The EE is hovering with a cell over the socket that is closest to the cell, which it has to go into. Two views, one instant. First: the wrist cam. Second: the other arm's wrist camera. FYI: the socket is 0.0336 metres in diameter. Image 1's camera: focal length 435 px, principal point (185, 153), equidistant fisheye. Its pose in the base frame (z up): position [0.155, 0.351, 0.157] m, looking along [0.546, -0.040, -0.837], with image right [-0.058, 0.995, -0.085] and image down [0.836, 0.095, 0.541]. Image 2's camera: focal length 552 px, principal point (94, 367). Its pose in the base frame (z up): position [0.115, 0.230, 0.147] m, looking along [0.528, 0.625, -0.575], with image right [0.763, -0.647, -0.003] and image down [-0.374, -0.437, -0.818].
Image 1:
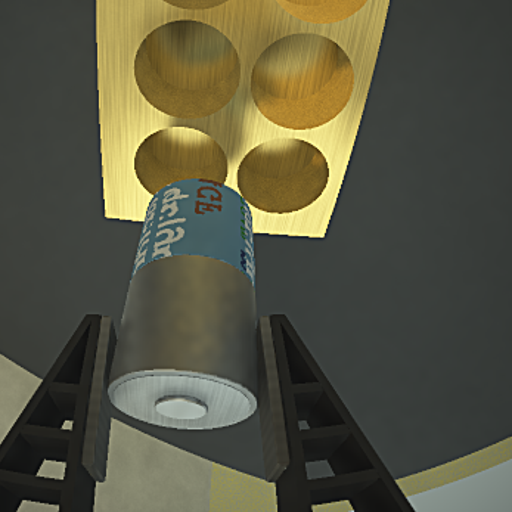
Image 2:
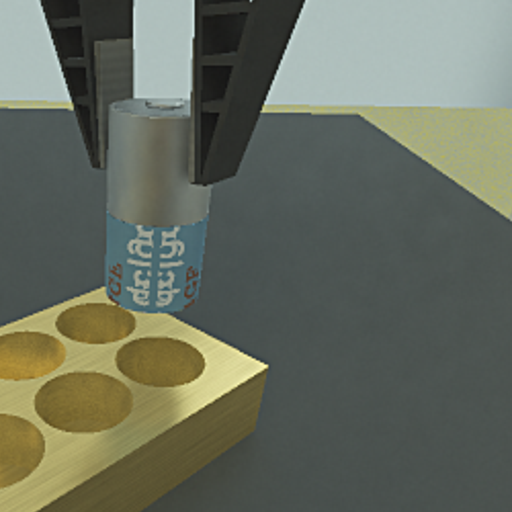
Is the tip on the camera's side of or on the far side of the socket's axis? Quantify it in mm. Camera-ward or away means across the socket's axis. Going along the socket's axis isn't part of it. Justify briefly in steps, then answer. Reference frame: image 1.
Image 1: tip at (199, 220), socket at (180, 168)
Image 2: tip at (151, 292), socket at (159, 360)
Let g be the gap along the axis, d the offset away from image 1's camera, and s the offset to the right in image 1
s ≈ 8.2 mm
In image 1 it looks 15.0 mm out along the axis: 0.58 g + 0.82 d - 0.04 s = 15.0
In image 2 it looks 24.0 mm out along the axis: 0.83 g + 0.41 d + 0.39 s = 24.0
Solving: g = 24.3 mm, d = 1.5 mm
Answer: Far side, 1.5 mm
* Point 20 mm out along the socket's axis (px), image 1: (174, 204)
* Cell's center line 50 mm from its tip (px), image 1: (185, 363)
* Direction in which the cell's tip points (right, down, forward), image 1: [0.08, -0.55, 0.83]
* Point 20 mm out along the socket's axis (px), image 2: (163, 313)
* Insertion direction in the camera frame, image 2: [0.00, 0.82, 0.57]
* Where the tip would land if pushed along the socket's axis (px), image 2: (147, 349)
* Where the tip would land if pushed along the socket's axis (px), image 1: (203, 174)
